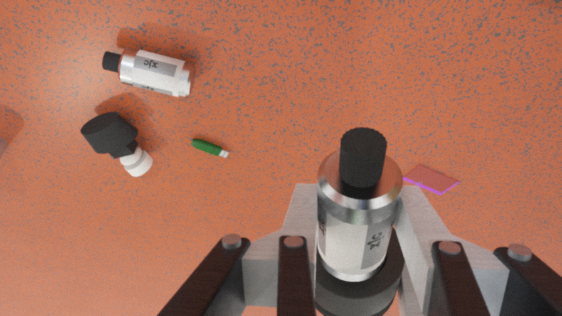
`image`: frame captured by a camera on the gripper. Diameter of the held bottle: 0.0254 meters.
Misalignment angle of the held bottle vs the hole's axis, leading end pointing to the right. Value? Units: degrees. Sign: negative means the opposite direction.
-1
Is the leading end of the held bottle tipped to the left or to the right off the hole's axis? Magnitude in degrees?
1° left
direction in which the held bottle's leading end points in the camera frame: [0.07, 0.69, 0.72]
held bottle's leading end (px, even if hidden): [350, 253]
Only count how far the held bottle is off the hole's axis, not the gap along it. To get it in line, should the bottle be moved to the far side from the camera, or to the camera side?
To the far side from the camera, 5.3 mm.
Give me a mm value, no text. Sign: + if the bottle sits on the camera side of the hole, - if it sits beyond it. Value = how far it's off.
5.3
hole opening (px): [352, 248]
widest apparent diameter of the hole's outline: 71 px
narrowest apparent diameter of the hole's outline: 61 px
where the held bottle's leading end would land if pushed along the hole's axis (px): [349, 260]
